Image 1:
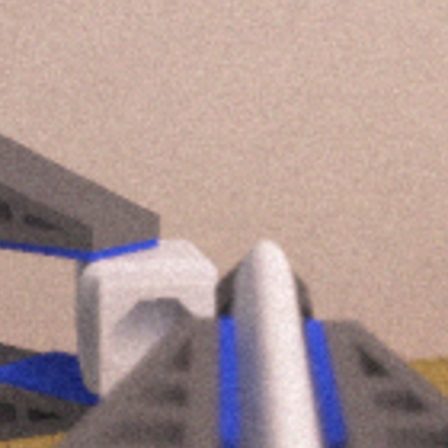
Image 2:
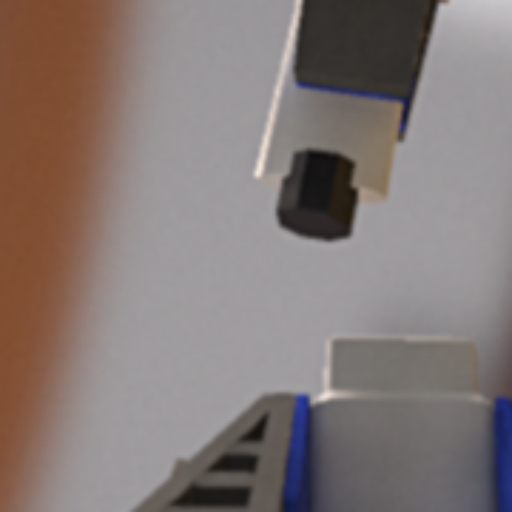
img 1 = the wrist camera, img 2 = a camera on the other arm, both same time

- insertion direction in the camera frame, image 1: [-0.19, -0.20, 0.96]
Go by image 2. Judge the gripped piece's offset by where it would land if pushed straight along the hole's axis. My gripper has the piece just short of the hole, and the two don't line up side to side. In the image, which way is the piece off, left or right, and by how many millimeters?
Left, 10 mm
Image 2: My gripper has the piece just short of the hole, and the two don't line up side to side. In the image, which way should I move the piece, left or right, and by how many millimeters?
Right, 10 mm
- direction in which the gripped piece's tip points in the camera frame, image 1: [0.00, -0.36, 0.93]
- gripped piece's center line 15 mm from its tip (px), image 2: [335, 119]
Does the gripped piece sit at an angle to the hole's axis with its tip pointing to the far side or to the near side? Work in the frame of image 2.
far side
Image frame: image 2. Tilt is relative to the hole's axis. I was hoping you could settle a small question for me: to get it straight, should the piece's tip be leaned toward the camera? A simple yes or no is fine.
Yes
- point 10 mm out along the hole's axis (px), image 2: [396, 283]
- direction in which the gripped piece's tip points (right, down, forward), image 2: [-0.19, 0.96, -0.20]
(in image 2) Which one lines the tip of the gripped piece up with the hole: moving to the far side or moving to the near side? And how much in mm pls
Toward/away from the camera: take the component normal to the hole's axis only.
near side, 8 mm
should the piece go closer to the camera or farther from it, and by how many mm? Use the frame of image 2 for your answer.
closer to the camera, 8 mm
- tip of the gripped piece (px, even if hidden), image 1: [260, 301]
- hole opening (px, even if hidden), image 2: [397, 364]
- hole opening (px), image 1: [157, 341]
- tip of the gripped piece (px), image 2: [313, 227]
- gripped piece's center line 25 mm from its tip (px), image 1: [271, 416]
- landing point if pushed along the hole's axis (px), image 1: [220, 262]
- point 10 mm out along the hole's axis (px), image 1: [169, 363]
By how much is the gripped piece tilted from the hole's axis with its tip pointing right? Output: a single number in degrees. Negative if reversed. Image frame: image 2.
-10
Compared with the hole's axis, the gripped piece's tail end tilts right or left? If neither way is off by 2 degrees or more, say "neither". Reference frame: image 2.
right
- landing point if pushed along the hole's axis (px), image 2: [308, 389]
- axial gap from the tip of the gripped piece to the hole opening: 22 mm
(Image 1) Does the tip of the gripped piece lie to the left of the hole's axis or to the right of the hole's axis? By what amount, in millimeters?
right, 8 mm
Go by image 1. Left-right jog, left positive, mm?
8 mm
